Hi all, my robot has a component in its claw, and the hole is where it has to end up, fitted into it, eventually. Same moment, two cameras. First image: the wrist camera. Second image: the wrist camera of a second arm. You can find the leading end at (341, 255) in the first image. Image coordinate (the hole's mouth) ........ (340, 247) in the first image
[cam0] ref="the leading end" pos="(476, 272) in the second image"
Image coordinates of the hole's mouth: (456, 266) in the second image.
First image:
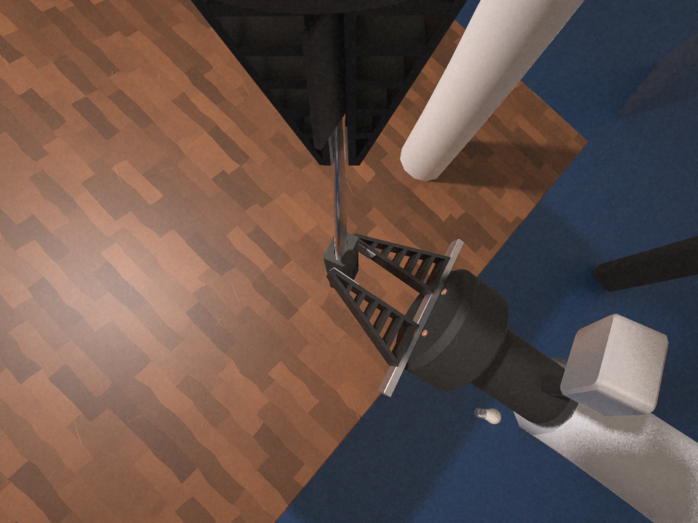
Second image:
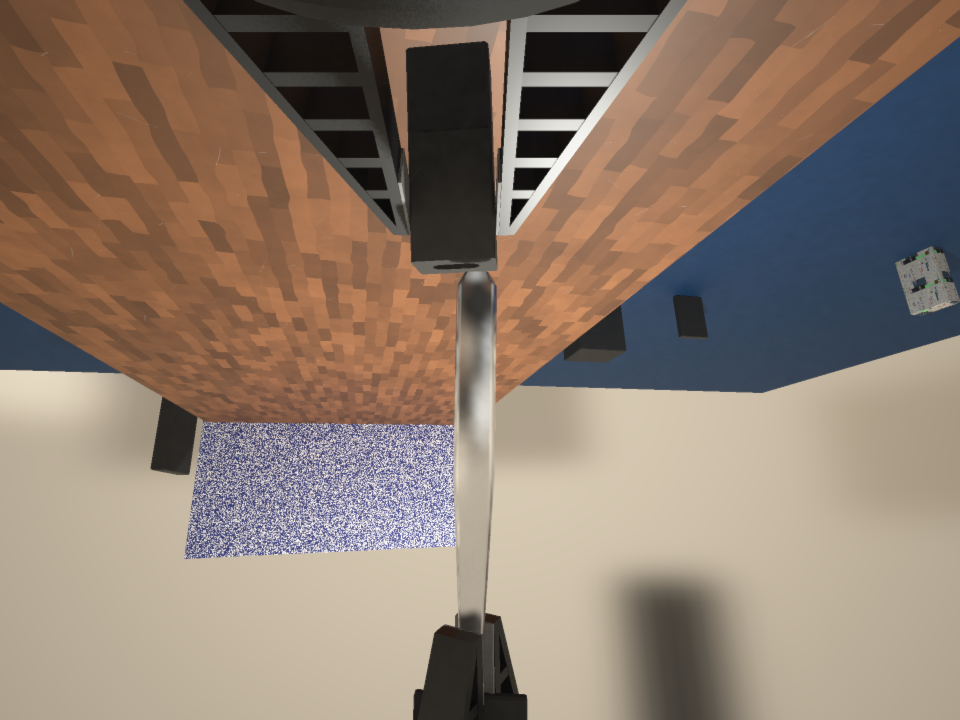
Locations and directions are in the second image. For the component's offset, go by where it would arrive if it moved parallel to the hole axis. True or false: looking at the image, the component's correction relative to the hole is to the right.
False
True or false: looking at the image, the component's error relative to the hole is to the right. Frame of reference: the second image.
True
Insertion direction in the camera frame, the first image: [0.03, 0.38, 0.93]
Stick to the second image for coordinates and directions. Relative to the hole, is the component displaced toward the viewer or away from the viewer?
Toward the viewer
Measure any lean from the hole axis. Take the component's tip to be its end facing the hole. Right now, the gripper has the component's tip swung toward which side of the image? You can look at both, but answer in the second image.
Right
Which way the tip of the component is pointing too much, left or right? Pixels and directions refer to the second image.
It points too much to the right.
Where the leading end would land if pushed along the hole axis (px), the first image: (341, 257)
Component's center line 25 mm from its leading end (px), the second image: (475, 361)
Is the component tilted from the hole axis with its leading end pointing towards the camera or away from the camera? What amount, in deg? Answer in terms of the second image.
1° away
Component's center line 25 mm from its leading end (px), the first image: (340, 237)
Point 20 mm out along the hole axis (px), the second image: (458, 335)
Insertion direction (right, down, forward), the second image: [-0.03, -1.00, 0.05]
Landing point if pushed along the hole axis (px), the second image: (476, 262)
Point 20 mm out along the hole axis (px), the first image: (339, 233)
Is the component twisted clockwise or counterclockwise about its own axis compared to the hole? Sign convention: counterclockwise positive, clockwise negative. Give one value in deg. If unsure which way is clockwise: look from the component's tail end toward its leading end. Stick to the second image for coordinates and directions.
-2
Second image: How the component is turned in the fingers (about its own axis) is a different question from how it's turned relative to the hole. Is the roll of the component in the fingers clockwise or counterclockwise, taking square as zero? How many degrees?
25° clockwise
